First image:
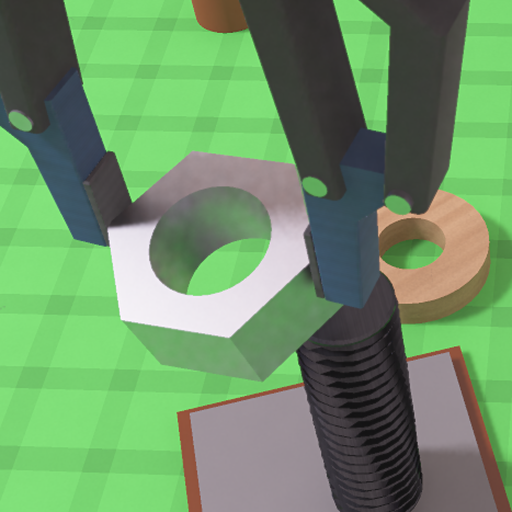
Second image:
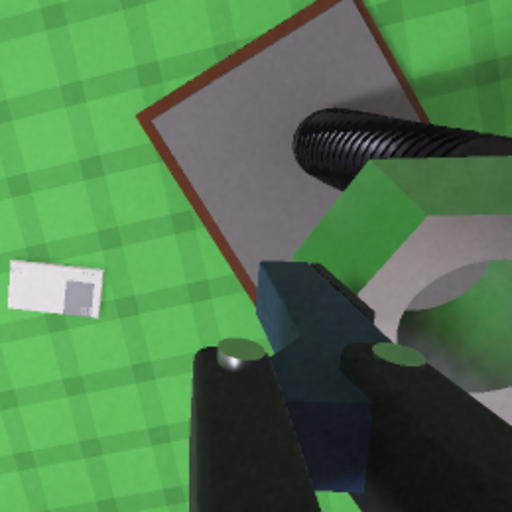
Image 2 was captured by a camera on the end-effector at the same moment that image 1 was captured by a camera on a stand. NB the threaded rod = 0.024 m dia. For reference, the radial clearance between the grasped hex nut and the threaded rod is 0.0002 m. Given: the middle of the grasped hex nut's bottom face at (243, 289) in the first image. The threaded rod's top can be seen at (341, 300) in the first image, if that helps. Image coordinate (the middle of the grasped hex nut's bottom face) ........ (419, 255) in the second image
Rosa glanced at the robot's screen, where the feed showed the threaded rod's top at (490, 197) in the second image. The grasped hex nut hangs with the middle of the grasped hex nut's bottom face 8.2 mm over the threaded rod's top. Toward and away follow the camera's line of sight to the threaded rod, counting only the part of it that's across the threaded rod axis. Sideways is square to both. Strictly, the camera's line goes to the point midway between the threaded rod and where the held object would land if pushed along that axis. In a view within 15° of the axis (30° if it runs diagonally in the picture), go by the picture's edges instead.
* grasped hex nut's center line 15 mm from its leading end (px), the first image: (219, 253)
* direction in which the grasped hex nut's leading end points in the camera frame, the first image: [0.13, 0.50, 0.85]
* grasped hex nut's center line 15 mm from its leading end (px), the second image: (465, 307)
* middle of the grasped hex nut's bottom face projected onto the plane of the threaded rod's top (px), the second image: (395, 241)
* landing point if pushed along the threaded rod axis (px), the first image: (250, 314)
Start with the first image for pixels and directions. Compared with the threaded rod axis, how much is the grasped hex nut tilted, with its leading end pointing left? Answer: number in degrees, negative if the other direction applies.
-9.7
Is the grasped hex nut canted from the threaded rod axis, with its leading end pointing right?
yes
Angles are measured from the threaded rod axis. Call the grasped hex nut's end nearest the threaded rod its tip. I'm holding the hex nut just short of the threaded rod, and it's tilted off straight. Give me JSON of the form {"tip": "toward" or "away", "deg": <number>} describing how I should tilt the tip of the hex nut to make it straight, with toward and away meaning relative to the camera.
{"tip": "toward", "deg": 9.3}
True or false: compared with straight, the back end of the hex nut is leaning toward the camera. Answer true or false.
true
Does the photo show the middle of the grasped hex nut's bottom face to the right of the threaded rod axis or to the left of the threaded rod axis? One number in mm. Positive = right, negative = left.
-18.9
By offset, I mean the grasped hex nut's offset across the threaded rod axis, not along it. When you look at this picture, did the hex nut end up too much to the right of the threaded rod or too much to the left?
left
